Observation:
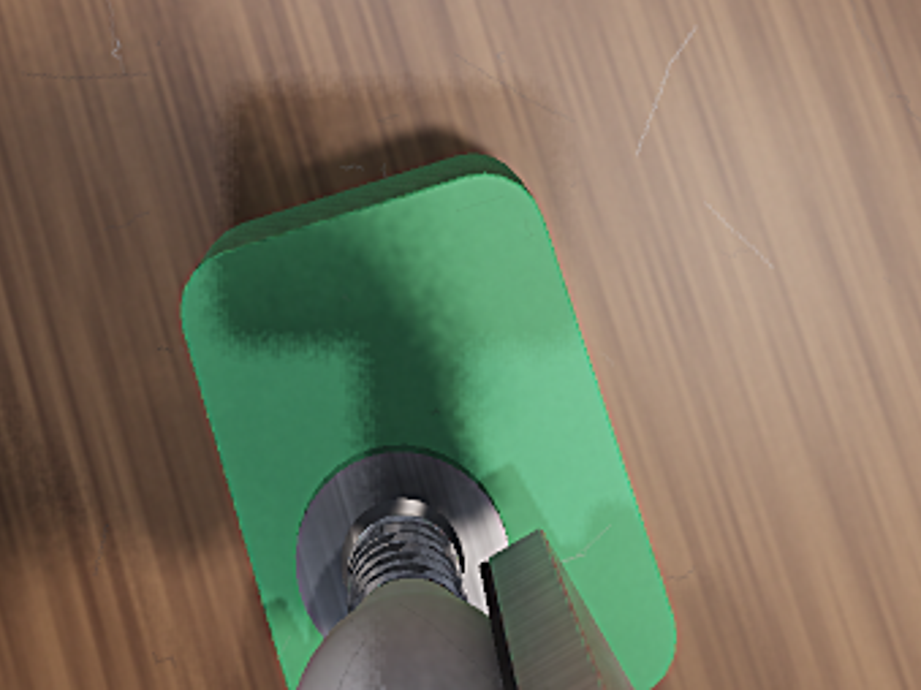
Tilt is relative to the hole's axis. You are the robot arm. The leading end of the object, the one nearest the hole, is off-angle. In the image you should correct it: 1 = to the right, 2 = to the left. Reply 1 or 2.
1
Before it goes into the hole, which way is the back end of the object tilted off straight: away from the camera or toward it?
The back end is tilted 3° away from the camera.
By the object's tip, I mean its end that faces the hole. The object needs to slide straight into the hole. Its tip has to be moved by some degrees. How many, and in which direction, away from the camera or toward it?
3 degrees, away from the camera.
